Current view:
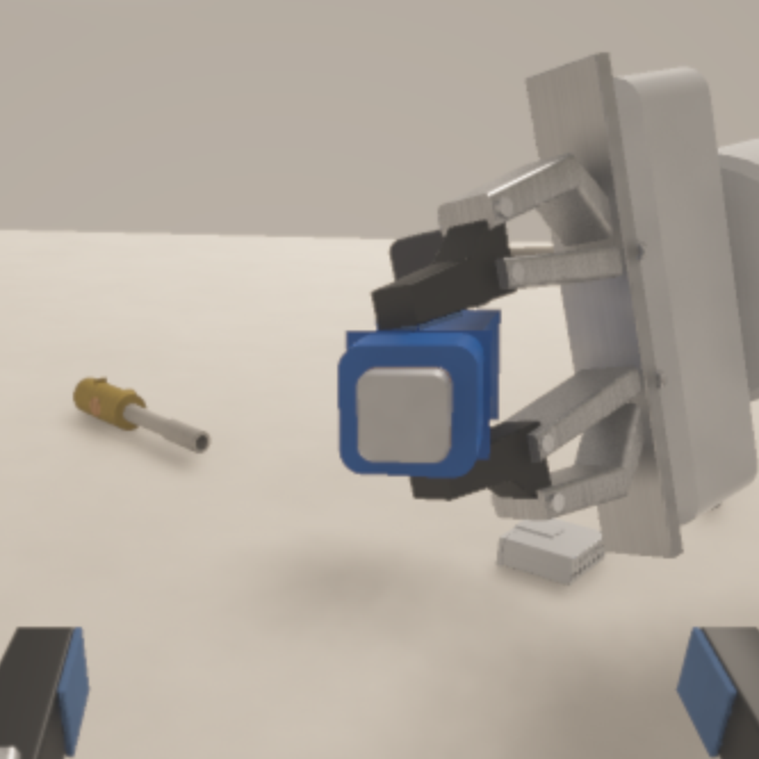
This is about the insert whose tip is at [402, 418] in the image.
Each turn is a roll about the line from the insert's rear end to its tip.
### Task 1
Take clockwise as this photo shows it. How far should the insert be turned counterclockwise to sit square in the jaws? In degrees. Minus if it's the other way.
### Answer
11
